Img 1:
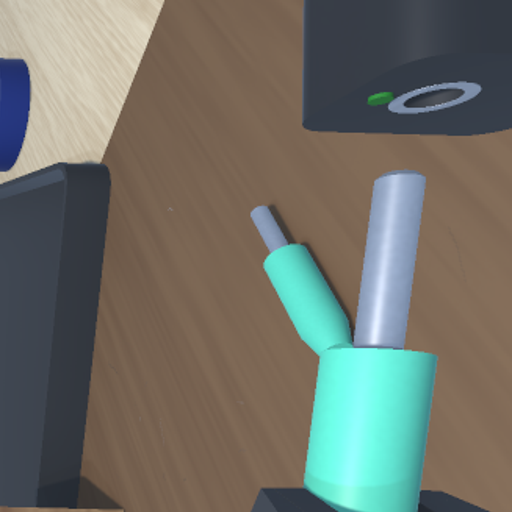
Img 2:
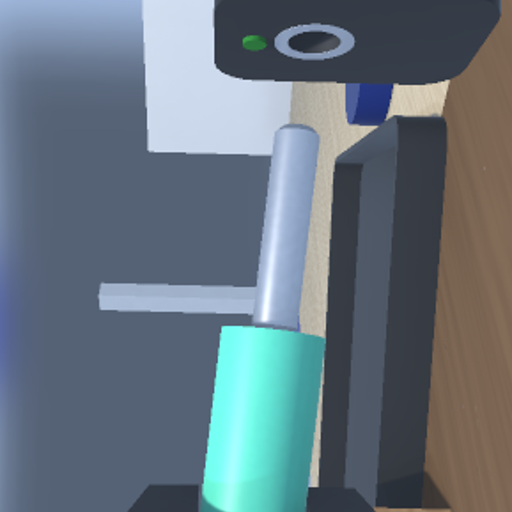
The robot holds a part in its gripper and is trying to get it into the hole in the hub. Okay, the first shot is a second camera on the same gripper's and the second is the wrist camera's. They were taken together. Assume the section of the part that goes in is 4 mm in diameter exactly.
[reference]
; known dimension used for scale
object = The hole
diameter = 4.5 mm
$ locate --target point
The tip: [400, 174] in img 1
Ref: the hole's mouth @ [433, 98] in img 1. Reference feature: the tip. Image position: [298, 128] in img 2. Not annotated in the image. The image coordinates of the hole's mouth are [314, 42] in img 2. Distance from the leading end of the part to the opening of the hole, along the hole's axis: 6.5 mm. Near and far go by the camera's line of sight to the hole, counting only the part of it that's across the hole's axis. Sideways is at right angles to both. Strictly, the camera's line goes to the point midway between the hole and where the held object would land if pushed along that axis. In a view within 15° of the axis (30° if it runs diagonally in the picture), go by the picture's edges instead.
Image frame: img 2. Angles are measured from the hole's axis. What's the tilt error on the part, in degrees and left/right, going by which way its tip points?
5.4° right
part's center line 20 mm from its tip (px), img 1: [374, 374]
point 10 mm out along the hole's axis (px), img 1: [432, 201]
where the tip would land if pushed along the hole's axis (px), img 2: [299, 54]
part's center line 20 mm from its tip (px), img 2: [271, 356]
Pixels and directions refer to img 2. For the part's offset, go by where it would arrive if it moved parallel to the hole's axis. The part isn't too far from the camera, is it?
Yes, it is.
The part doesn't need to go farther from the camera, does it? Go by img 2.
No, it doesn't.
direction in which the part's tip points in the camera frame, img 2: [0.12, -0.99, -0.02]
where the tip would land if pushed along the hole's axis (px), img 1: [401, 109]
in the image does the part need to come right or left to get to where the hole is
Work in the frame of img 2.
right
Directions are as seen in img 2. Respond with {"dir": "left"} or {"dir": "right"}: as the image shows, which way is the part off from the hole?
{"dir": "left"}
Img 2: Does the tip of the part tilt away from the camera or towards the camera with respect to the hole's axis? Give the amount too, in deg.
1.6° towards
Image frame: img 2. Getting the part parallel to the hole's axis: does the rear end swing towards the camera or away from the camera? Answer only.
towards
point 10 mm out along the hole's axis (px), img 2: [311, 159]
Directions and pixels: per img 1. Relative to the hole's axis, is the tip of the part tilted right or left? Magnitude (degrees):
5.3° right
